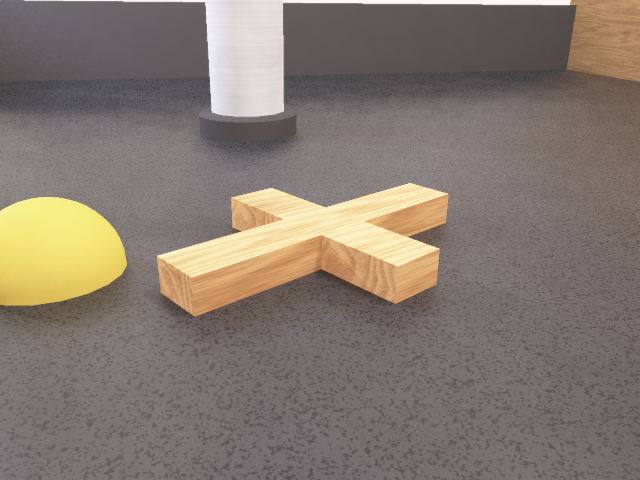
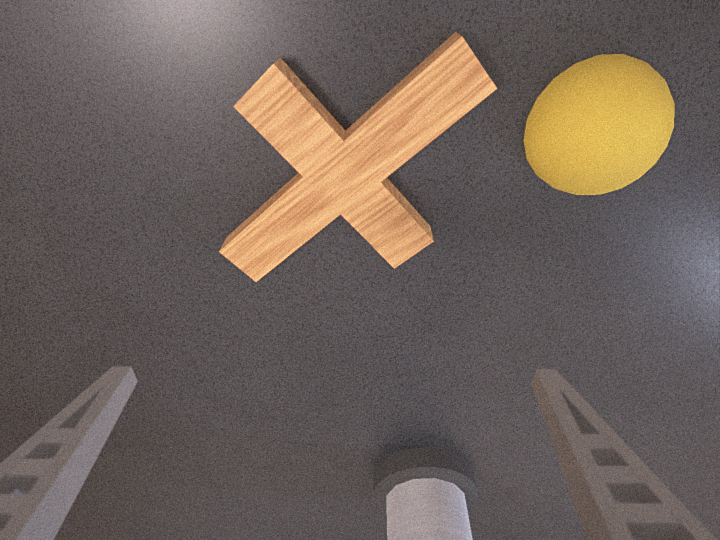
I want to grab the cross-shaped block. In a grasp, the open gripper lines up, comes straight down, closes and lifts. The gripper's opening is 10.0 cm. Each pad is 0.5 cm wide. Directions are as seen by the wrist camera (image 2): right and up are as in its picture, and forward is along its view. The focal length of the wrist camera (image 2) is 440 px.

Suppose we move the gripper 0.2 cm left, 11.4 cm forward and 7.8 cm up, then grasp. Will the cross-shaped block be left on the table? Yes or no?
No

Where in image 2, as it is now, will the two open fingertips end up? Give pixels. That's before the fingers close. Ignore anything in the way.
(245, 169) and (441, 168)

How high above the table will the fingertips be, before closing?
0.9 cm
